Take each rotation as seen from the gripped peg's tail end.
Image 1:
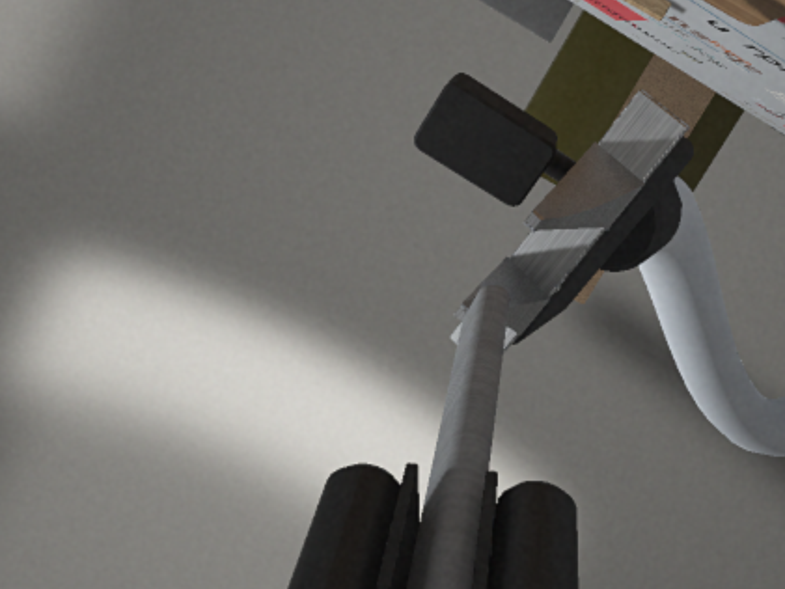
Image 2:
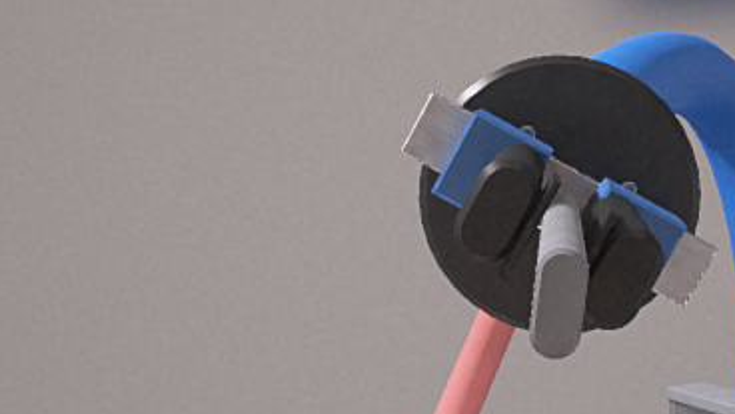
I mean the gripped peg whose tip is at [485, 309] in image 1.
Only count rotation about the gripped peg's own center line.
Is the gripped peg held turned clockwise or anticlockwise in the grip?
Clockwise
